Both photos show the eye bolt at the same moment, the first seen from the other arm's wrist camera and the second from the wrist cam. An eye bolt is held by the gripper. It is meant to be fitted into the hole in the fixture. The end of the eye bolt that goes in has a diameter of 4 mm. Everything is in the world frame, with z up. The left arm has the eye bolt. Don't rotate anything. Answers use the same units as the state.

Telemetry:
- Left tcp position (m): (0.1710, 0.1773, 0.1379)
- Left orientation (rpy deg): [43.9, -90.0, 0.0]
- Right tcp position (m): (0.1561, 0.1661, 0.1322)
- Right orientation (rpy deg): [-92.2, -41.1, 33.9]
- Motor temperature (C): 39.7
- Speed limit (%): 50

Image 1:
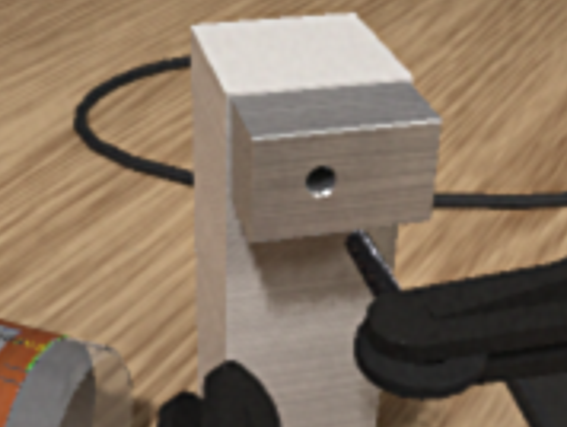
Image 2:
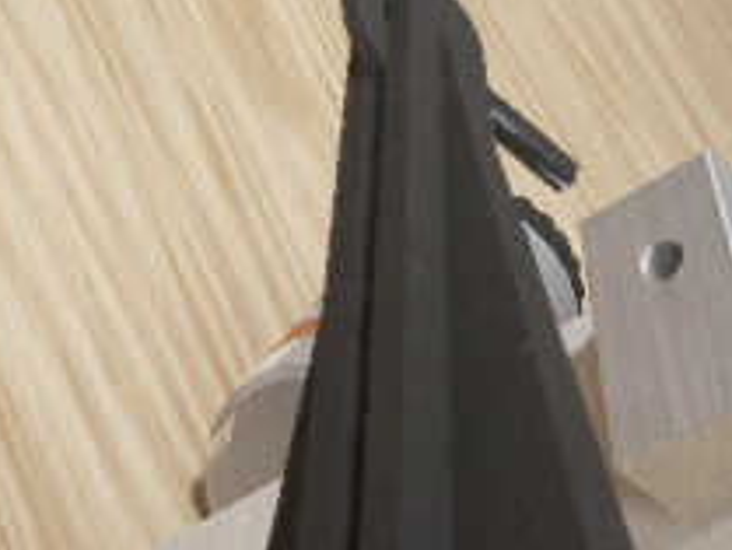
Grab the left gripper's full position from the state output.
(0.1710, 0.1773, 0.1379)
